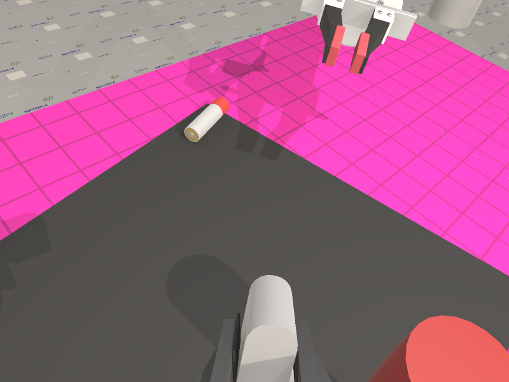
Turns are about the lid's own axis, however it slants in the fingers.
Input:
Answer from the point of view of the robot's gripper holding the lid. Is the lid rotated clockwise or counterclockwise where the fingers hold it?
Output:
clockwise
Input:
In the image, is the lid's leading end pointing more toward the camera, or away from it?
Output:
away
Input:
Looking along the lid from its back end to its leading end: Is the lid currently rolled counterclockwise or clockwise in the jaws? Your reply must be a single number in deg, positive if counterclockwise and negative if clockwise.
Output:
-11.7
